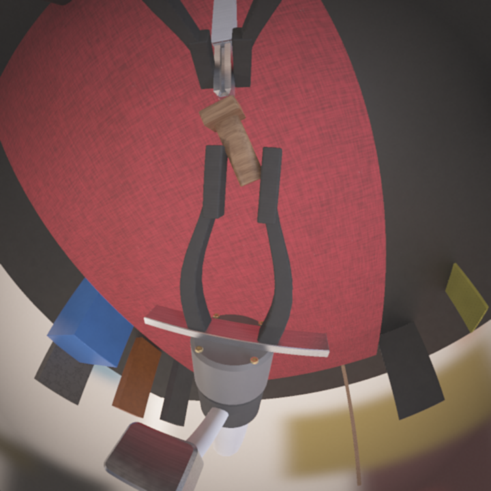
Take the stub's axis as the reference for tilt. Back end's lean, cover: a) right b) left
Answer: a

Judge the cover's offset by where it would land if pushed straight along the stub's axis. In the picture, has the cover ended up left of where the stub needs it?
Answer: Yes

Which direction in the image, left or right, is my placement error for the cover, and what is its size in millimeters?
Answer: Left, 2.1 mm

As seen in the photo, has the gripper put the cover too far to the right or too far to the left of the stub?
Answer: It has put it too far to the left.
